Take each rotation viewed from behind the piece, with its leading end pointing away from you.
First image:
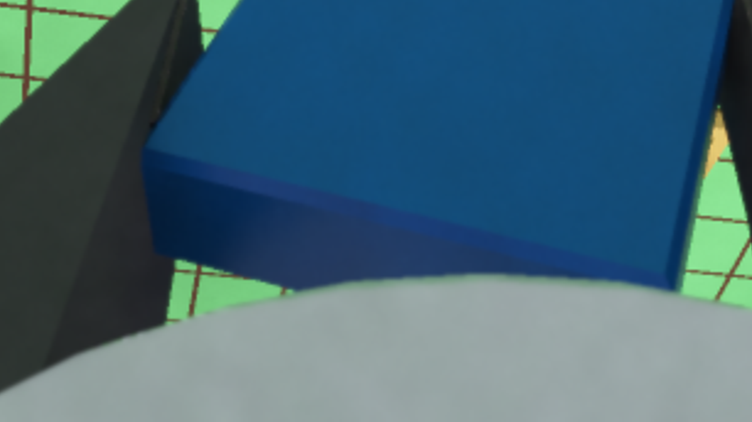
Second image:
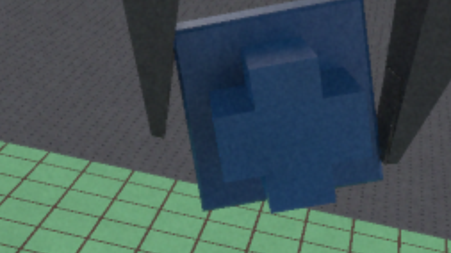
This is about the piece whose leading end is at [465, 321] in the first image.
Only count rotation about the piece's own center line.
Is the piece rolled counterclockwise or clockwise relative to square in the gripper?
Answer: Clockwise

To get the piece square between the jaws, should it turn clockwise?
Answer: No
